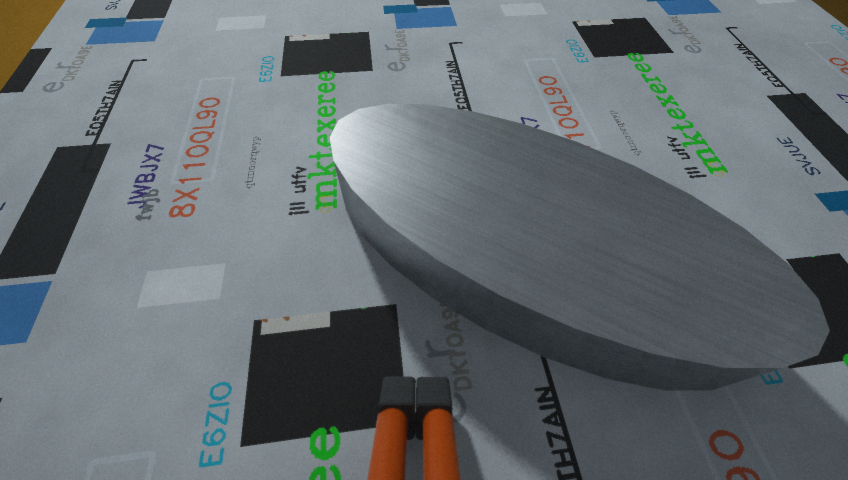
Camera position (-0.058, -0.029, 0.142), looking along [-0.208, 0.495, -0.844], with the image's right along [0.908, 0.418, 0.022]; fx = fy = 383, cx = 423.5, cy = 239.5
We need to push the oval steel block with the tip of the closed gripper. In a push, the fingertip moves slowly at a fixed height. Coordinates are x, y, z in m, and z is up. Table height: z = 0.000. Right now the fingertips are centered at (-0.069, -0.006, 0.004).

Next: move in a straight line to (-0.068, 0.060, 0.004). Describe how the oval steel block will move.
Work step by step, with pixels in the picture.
The push goes from (415, 392) to (483, 245).
In the picture, it goes mostly up.
The center of mass is at (532, 232). Projected to the push's height, it's at (525, 246).
The push's line passes left of the center of mass.
Pushing up, left of the center of mass, turns it clockwise.
Answer: It slides, and turns clockwise by about 15° (seen from above).
